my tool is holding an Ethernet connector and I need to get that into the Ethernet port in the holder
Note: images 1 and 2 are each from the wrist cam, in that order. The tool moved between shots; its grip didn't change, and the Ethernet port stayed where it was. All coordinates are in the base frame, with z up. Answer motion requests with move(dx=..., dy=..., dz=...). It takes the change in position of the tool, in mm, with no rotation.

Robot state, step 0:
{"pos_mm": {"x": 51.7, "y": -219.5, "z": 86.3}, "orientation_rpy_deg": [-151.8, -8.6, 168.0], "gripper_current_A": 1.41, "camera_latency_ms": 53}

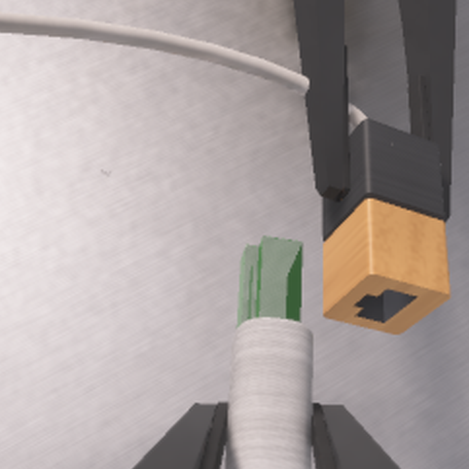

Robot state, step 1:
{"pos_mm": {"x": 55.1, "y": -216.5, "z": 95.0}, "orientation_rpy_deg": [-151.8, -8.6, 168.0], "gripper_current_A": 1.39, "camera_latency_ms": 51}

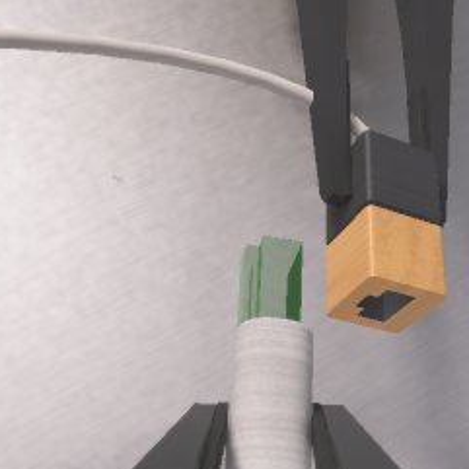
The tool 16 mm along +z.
move(dx=0.0, dy=0.0, dz=16.0)
